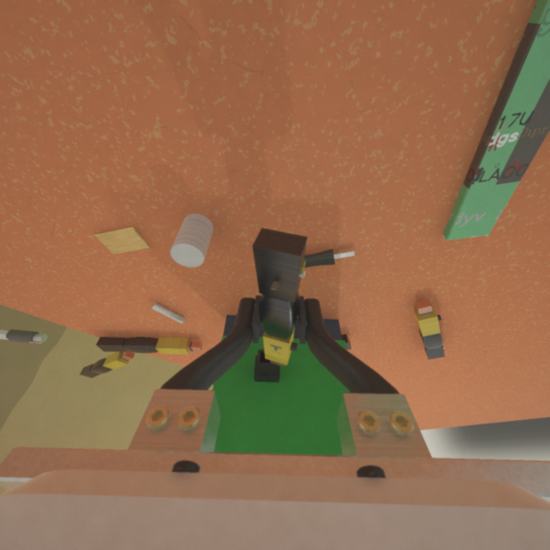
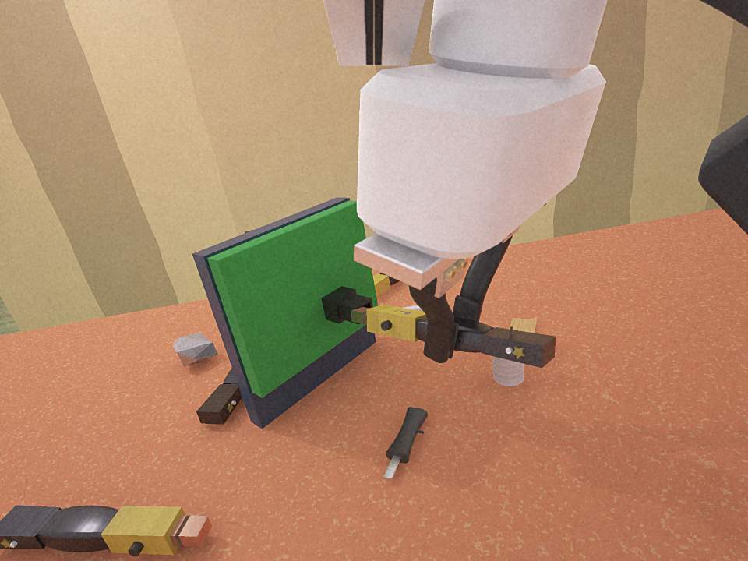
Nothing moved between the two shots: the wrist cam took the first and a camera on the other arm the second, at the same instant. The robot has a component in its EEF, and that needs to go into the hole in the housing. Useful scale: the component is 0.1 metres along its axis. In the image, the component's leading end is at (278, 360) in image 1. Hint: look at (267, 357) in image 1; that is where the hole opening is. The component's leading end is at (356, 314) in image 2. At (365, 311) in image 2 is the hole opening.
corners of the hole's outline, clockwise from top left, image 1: (260, 352), (275, 352), (275, 362), (260, 362)
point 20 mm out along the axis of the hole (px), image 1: (268, 342)
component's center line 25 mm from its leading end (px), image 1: (279, 343)
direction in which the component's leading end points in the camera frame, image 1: [0.01, 0.64, 0.77]
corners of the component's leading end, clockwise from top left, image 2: (351, 310), (362, 307), (362, 317), (351, 321)
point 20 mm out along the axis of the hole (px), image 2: (393, 318)
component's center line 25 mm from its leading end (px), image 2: (394, 321)
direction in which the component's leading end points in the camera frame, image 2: [-0.77, -0.10, 0.63]
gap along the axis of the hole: 0.6 mm
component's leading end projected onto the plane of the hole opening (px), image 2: (356, 313)
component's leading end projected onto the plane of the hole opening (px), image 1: (278, 360)
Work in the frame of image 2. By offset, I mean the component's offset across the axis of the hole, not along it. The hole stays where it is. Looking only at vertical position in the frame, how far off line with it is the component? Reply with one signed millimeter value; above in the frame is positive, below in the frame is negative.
-2.8 mm
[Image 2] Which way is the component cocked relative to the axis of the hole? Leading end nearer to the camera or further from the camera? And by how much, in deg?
nearer, 1 degree
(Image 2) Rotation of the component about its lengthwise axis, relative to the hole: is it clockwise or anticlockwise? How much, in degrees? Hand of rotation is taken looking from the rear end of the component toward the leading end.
clockwise, 16 degrees
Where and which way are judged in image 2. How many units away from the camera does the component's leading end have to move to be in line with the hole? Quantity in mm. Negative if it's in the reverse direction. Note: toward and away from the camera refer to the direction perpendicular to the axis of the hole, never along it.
6.7
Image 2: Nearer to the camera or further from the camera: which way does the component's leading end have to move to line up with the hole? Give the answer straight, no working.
further
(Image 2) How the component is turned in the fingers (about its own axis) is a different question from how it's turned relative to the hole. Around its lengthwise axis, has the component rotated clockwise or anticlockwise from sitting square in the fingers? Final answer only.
clockwise
